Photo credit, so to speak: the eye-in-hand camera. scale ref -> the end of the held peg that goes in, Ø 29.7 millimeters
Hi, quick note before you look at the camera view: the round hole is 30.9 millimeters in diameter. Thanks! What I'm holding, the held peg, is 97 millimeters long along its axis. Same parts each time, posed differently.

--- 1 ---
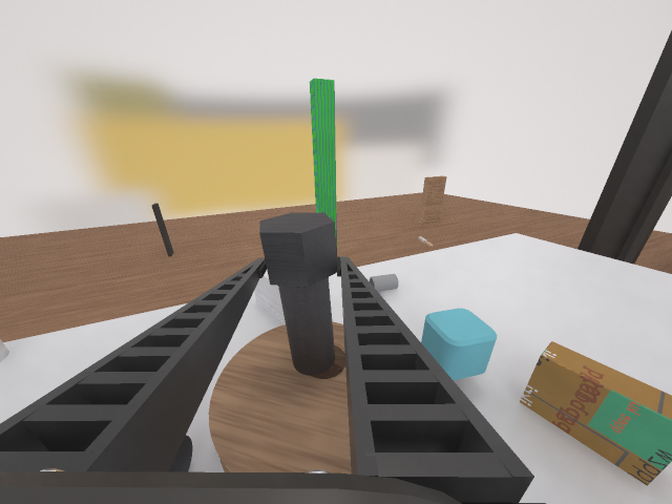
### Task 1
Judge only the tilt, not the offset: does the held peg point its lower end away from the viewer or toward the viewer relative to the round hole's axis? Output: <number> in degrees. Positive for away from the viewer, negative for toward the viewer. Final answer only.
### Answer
-0.3
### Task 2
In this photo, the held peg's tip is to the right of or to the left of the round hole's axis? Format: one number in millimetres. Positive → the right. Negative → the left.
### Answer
-7.1
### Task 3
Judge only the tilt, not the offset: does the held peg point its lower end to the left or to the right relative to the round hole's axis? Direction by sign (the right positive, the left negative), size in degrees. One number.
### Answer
2.7
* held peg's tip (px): (314, 357)
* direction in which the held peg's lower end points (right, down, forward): [0.08, 0.91, 0.41]

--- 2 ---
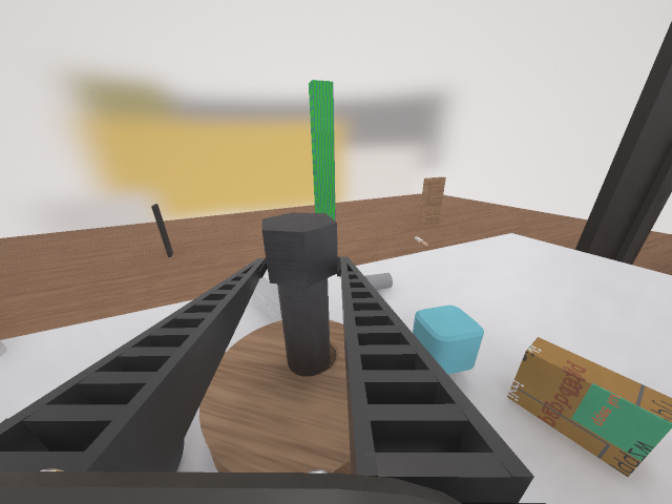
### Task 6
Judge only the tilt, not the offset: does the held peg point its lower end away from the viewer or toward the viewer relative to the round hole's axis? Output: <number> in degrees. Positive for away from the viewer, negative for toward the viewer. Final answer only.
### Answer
-0.6
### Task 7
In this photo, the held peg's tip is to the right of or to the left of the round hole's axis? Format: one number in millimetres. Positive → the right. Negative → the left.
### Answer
-4.1
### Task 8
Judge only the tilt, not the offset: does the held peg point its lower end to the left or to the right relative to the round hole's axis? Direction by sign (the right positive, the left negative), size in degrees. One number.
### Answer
0.0
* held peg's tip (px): (309, 358)
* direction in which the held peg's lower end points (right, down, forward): [0.03, 0.92, 0.40]

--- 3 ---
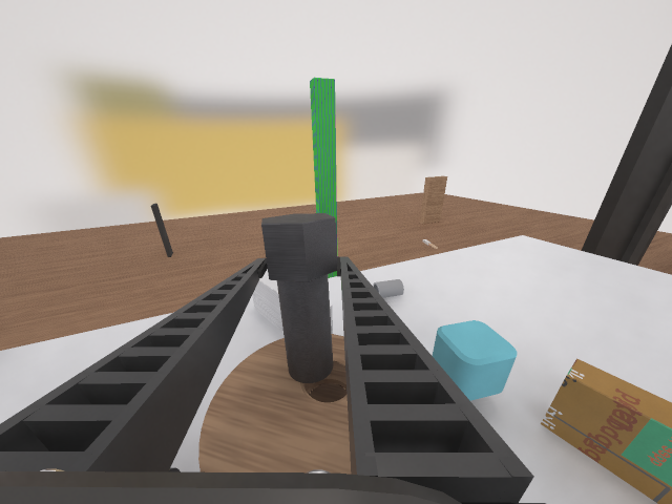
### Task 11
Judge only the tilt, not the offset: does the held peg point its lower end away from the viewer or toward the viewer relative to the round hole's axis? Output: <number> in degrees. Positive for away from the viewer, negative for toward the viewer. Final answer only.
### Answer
-6.9
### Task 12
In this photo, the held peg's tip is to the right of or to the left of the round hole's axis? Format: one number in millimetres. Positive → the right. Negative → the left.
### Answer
-10.5
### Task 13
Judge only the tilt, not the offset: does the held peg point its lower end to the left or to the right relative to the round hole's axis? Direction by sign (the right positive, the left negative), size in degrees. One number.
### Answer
0.9
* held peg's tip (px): (310, 365)
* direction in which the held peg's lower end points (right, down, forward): [0.05, 0.95, 0.30]

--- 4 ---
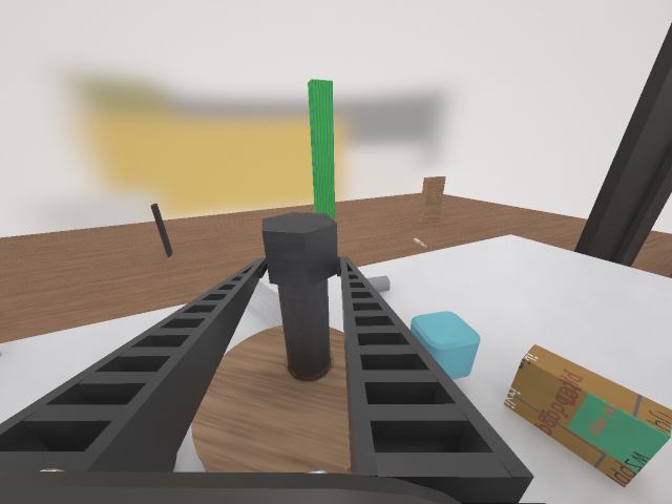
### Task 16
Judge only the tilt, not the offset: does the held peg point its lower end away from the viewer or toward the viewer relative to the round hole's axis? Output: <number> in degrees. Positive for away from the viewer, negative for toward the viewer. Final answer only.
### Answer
0.0
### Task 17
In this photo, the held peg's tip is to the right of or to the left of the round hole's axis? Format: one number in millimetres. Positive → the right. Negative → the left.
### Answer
0.0
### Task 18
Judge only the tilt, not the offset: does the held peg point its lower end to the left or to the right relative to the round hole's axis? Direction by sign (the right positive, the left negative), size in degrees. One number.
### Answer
0.0
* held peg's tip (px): (309, 357)
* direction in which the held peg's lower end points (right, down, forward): [0.03, 0.91, 0.41]

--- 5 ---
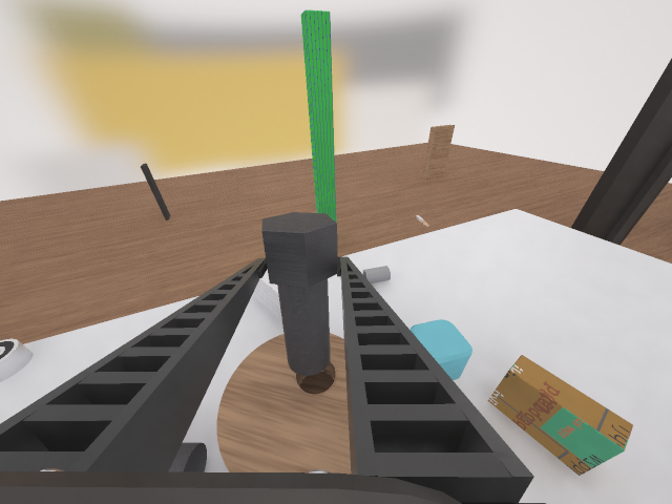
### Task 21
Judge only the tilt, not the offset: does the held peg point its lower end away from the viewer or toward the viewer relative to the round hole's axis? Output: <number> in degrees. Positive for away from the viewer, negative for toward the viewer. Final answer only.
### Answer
-10.2
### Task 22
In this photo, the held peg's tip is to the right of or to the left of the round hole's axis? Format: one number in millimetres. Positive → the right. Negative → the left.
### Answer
-3.1
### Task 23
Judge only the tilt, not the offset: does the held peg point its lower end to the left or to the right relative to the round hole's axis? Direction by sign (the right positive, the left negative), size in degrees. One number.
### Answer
-2.9
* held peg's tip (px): (309, 357)
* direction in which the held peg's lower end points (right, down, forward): [0.03, 0.91, 0.41]

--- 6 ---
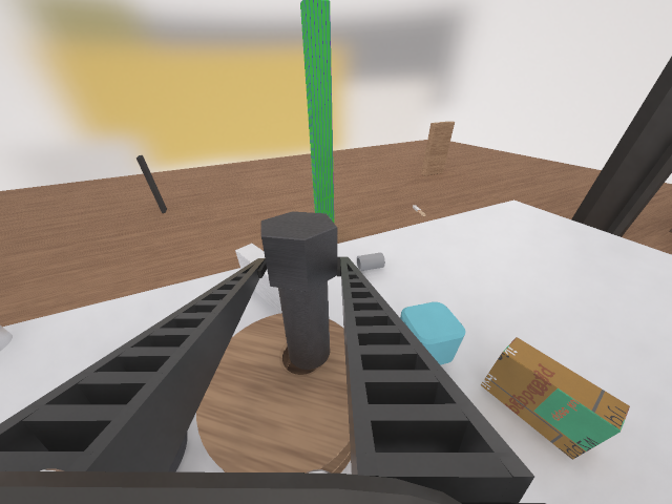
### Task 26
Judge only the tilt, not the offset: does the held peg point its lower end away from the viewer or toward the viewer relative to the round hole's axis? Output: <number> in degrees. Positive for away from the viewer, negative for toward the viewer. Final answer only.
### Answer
-6.0
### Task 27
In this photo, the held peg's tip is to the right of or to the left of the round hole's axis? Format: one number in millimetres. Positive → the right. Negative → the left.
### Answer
5.1
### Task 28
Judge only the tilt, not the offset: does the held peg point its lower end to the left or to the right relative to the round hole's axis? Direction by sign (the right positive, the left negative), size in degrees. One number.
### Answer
-1.6
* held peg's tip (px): (309, 351)
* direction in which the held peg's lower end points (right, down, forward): [0.02, 0.87, 0.49]

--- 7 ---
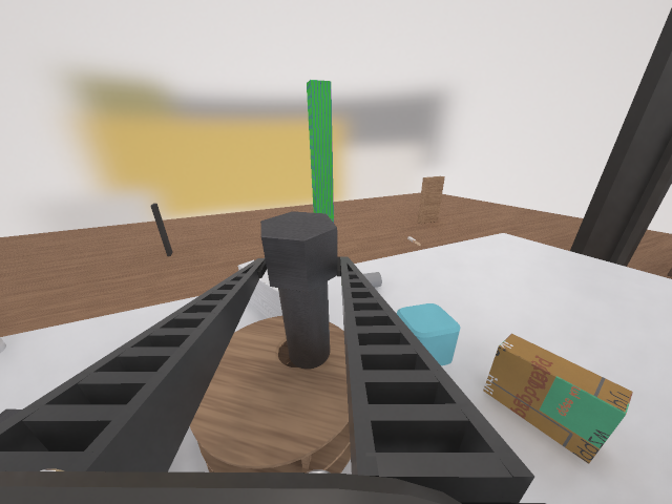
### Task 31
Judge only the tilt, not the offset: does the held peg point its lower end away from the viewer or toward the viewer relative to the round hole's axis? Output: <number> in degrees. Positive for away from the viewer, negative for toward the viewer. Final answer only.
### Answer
5.3
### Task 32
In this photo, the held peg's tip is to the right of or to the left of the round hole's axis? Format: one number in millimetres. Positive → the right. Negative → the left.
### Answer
7.7
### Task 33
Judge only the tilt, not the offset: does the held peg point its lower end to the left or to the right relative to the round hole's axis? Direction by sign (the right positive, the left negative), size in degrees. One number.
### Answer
0.8
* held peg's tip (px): (309, 350)
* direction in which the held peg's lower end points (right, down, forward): [0.03, 0.87, 0.50]
